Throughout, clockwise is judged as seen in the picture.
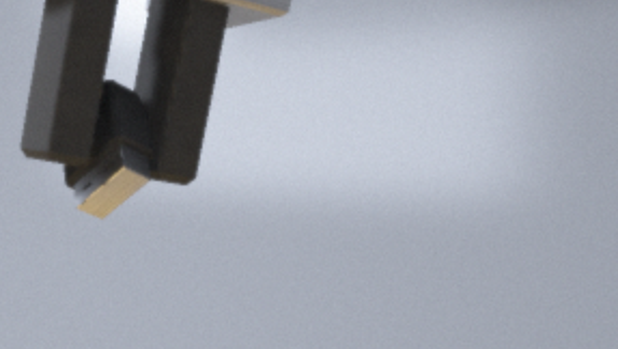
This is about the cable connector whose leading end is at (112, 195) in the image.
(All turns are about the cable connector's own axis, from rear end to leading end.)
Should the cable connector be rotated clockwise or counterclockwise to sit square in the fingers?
Counterclockwise
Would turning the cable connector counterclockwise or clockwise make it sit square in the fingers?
Counterclockwise
